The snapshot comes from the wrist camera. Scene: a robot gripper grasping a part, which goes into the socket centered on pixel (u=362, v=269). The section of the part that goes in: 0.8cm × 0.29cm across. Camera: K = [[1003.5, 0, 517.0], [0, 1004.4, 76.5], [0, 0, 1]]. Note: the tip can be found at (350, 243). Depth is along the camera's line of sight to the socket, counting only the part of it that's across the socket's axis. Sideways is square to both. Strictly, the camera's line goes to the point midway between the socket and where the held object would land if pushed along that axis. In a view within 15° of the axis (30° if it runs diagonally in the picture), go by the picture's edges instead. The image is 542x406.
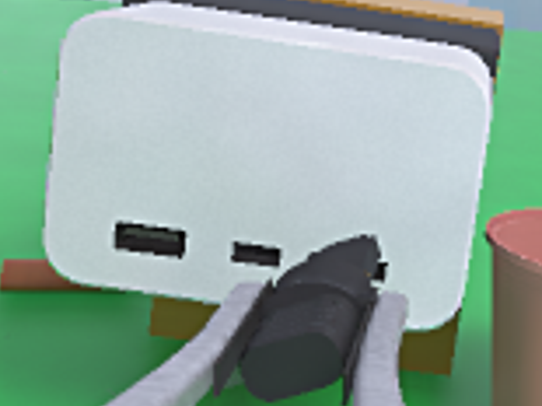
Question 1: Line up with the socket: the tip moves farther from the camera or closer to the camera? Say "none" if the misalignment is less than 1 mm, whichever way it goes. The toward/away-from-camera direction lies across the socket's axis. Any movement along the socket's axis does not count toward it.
Farther
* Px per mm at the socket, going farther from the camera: 5.3
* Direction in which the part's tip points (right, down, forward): [-0.01, -0.17, 0.99]

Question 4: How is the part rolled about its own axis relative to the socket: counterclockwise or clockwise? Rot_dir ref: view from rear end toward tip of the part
Counterclockwise

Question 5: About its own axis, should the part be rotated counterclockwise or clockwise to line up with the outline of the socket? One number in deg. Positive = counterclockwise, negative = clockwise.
-25.2

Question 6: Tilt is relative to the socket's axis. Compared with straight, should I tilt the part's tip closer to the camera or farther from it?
Farther from the camera.

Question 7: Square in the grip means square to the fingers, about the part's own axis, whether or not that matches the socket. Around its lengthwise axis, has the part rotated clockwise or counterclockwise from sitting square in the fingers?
Counterclockwise
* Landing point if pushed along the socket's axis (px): (355, 231)
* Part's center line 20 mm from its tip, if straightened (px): (332, 282)
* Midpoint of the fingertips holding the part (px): (323, 296)
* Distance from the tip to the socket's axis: 7 mm
